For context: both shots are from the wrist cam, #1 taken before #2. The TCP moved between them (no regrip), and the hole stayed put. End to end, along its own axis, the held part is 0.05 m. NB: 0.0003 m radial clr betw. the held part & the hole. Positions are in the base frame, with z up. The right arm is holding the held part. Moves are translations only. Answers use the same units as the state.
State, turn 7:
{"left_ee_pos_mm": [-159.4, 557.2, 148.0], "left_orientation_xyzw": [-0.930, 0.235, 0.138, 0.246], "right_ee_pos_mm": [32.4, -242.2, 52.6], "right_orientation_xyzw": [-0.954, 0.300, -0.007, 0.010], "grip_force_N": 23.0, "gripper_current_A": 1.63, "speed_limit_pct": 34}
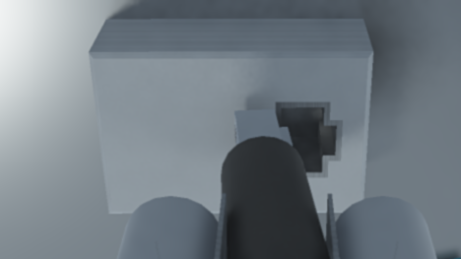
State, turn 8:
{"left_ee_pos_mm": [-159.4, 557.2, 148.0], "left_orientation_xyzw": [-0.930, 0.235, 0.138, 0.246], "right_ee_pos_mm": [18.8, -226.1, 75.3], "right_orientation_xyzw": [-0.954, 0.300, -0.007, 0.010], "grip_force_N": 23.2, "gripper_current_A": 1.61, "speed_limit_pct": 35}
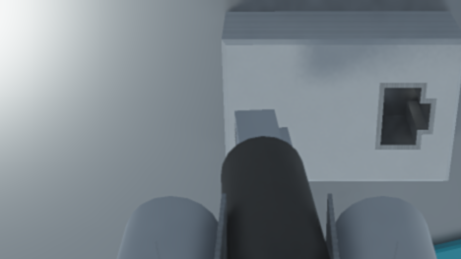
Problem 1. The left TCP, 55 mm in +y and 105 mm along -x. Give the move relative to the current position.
[-105.0, 55.0, 0.0]
